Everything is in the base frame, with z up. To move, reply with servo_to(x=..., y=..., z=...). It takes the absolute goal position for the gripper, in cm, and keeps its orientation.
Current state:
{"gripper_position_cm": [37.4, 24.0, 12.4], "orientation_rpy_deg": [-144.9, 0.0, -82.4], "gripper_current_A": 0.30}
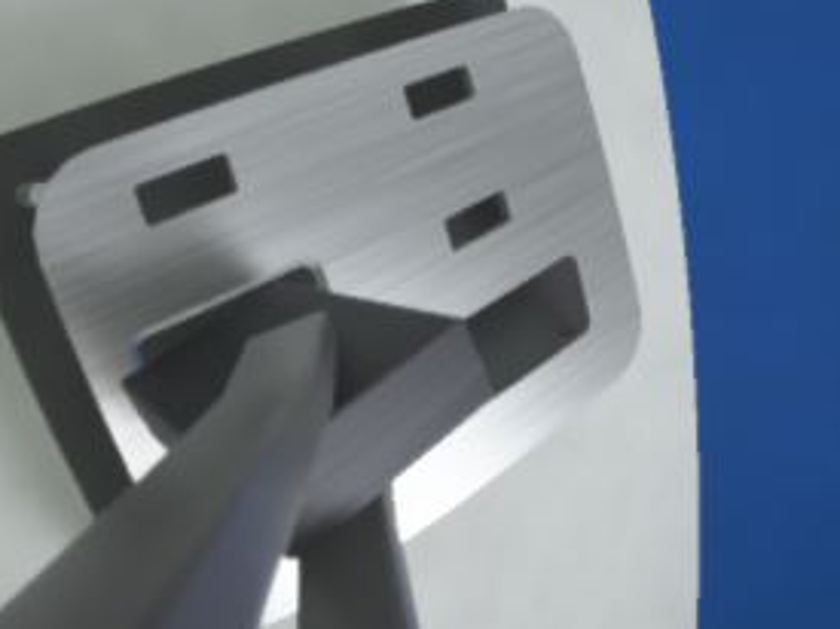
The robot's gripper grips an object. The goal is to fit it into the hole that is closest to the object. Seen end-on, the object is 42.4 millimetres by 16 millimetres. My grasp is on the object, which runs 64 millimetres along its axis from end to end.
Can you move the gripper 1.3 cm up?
servo_to(x=37.4, y=24.0, z=13.7)

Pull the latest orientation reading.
[-144.9, 0.0, -82.4]
